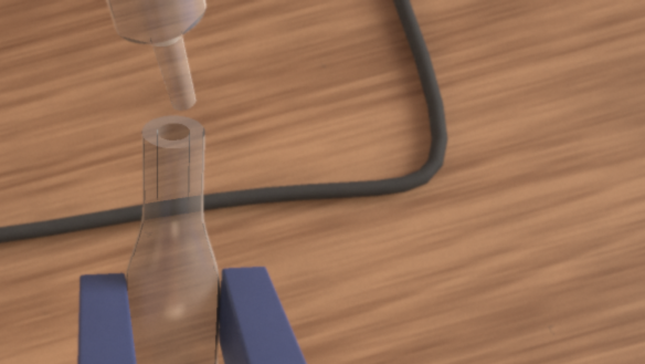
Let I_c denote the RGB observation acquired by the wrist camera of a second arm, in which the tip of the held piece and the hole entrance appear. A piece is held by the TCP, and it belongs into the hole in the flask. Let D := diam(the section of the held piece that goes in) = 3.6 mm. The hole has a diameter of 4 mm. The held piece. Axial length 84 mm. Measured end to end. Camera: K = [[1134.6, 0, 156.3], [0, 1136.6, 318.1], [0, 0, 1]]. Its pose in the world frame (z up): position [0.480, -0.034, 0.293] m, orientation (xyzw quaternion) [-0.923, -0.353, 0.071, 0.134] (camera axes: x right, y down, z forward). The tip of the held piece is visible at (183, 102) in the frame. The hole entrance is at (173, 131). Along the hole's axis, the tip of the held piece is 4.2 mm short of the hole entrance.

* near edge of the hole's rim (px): (173, 140)
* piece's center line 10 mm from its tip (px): (164, 32)
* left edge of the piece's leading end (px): (172, 104)
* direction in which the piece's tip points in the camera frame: [0.23, 0.63, 0.74]
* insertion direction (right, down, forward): [0.00, 0.76, 0.65]
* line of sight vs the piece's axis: 52 degrees
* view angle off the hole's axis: 59 degrees
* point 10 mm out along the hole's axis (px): (174, 55)
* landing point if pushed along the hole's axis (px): (183, 133)
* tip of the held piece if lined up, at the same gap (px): (173, 100)
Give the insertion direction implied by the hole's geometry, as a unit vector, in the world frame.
[0.34, -0.42, -0.84]
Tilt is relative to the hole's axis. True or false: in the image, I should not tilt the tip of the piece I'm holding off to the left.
False
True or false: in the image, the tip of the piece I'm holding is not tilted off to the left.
True
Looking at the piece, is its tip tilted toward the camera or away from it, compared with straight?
away
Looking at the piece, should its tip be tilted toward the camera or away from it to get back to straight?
toward
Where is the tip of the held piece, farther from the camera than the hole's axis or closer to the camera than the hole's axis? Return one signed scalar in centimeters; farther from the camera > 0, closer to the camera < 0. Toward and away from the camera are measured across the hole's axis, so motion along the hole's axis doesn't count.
-0.04
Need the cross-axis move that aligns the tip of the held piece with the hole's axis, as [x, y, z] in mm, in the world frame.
[-1.1, -0.6, -0.2]
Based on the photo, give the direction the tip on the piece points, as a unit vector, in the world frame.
[0.40, -0.15, -0.91]
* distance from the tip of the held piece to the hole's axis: 0.12 cm
